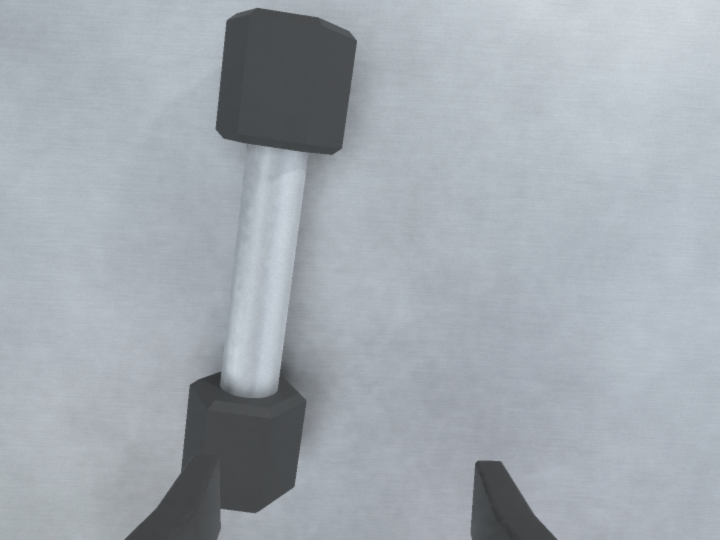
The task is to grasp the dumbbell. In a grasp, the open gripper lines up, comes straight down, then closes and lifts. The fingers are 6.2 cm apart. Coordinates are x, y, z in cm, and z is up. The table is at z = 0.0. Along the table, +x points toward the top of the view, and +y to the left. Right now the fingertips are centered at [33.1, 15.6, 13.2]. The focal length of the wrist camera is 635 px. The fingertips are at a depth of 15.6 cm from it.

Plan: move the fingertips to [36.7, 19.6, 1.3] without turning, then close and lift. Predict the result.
It's held firmly, and lifts cleanly.
